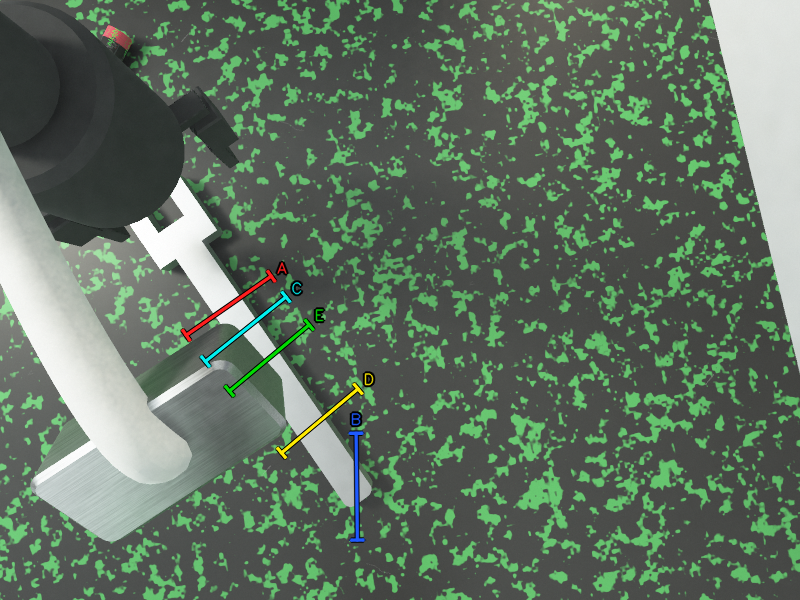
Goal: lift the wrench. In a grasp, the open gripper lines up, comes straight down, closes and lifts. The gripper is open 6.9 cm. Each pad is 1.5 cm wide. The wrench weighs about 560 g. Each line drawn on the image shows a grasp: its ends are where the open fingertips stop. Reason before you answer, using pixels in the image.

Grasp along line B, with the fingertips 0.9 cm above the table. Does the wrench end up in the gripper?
Open fingertips: (356, 433) and (357, 540)
Way in: clear.
The fingers overlap it by 0.3 cm from their tips.
They meet a corner or a slope.
That's too steep for friction to hold.
Answer: No
